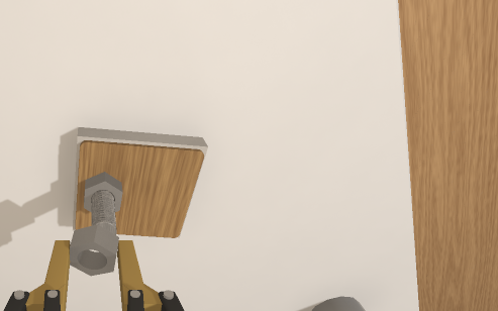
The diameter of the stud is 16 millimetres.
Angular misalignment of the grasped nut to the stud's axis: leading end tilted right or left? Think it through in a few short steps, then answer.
Leading end at [95, 242]
10 mm back along its center line: [93, 255]
If it were straight, that would be at [95, 253]
The difference has a component of 2.7 px left
At about 1.79 px/mm, that's 2.7 / 1.79 = 1.5 mm
Its tail end leans asin(1.5 / 10) = 9° that way, so its leading end points right
Answer: Right

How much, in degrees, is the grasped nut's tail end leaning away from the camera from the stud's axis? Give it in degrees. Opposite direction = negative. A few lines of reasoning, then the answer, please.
Leading end at [95, 242]
10 mm back along its center line: [93, 255]
If it were straight, that would be at [95, 253]
The difference has a component of 1.7 px away from the camera
At about 1.35 px/mm, that's 1.7 / 1.35 = 1.3 mm
Its tail end leans asin(1.3 / 10) = 7° that way, so its leading end points towards the camera
Answer: 7

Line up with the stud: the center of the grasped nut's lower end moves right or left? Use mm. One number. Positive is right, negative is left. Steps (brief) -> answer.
Leading end at [95, 242], stud at [104, 232]
Gap along the axis ≈ 12.1 mm
Pushed straight on, it lands at [95, 229]
Its miss has a component of 8.2 px left
Scale that way ≈ 1.65 px/mm
Offset = 8.2 / 1.65 = 5.0 mm
Answer: 5.0

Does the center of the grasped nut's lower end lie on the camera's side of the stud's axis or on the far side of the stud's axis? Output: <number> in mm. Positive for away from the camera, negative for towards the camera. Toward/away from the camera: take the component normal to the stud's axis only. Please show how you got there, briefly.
Leading end at [95, 242], stud at [104, 232]
Gap along the axis ≈ 12.1 mm
Pushed straight on, it lands at [95, 229]
Its miss has a component of 2.9 px towards the camera
Scale that way ≈ 1.31 px/mm
Offset = 2.9 / 1.31 = 2.2 mm
Answer: -2.2
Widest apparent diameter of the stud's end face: 24 px
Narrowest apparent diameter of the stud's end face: 19 px
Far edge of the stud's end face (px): [104, 241]
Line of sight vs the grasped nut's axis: 47°
